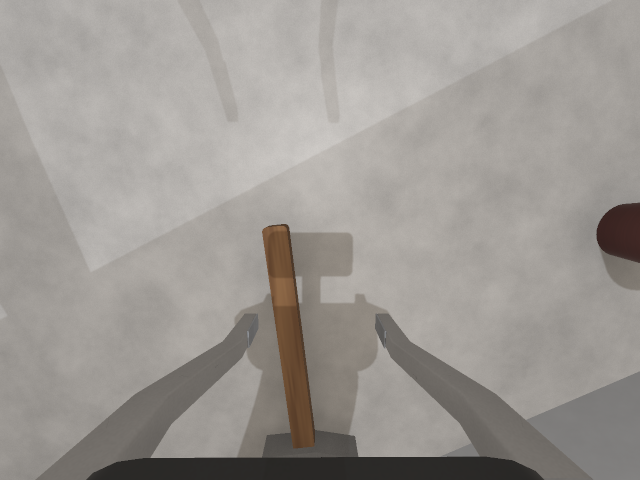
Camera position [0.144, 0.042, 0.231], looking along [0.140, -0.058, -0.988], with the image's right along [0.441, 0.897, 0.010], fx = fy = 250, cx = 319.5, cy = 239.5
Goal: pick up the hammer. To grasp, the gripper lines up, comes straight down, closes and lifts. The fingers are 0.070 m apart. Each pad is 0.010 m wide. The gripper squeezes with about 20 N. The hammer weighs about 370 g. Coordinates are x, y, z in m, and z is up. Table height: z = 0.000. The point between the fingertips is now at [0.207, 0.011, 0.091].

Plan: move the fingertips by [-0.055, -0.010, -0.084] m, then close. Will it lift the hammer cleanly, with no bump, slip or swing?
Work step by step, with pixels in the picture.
Open fingertips: [241, 230] and [318, 231]
Their height above the table: 0.007 m
Way in: clear.
The fingers overlap it by 0.011 m from their tips.
Width at the pads: 0.021 m
Once gripped, the pads press on it head-on.
Weight: about 370 g
Center of mass: [300, 437], 0.212 m horizontally from the middle of where it's gripped
That's more twist than the pads can resist.
Answer: No.
